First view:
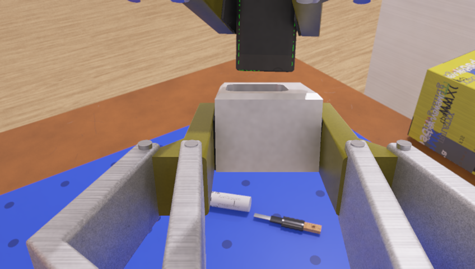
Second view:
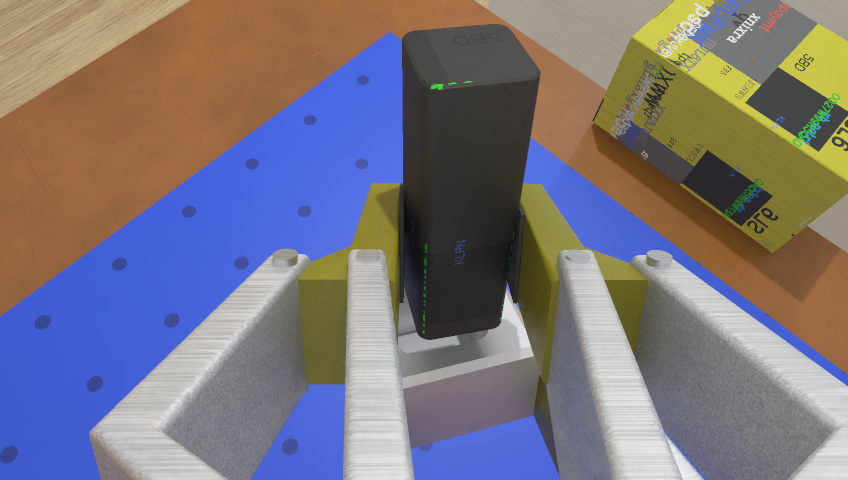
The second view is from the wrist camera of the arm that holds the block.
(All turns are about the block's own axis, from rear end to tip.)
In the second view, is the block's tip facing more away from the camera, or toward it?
Away

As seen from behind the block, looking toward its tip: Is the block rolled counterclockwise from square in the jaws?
Yes

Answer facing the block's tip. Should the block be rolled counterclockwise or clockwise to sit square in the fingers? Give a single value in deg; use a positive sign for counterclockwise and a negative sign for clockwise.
12

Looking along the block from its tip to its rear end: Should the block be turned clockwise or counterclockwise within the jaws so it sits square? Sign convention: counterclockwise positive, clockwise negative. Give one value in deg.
12
